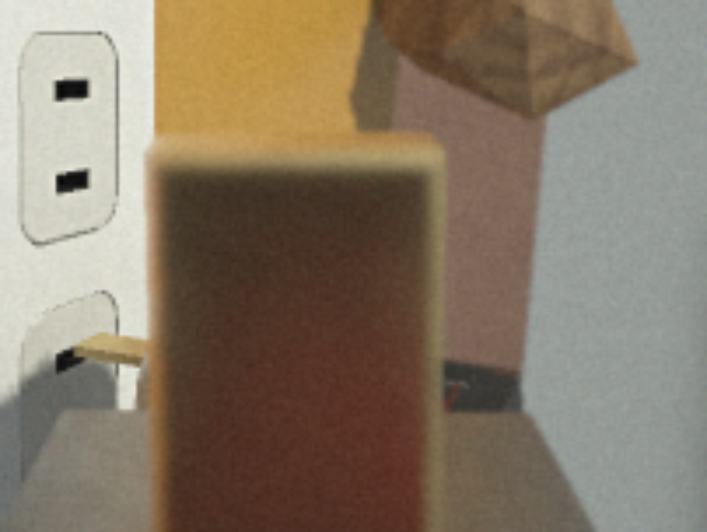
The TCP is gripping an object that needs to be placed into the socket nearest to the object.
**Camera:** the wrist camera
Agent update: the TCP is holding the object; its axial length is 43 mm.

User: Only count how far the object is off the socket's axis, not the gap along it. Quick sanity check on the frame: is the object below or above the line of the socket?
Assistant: Above
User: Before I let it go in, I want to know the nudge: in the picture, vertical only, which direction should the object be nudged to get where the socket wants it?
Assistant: Down
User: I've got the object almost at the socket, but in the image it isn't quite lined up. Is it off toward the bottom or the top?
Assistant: top
